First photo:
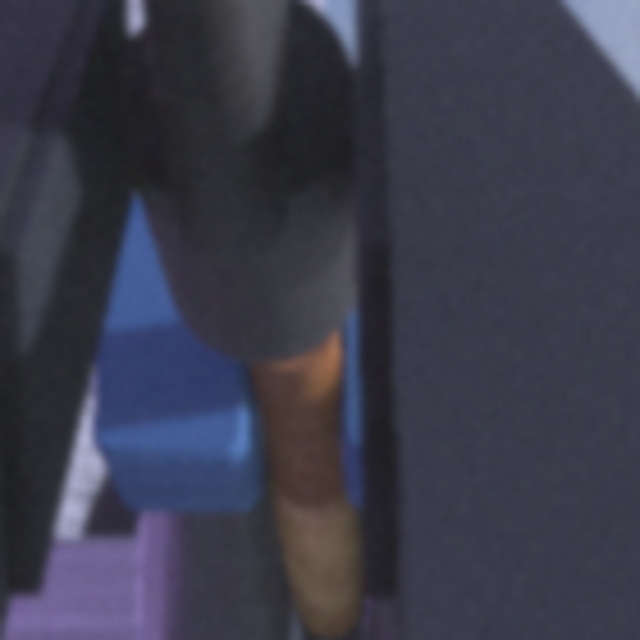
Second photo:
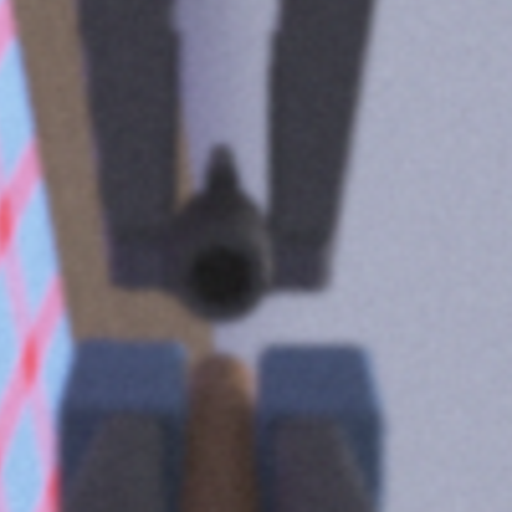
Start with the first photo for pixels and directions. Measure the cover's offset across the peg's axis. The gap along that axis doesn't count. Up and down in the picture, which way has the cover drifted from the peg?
Down
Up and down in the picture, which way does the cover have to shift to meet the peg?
Up
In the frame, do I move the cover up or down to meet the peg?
up
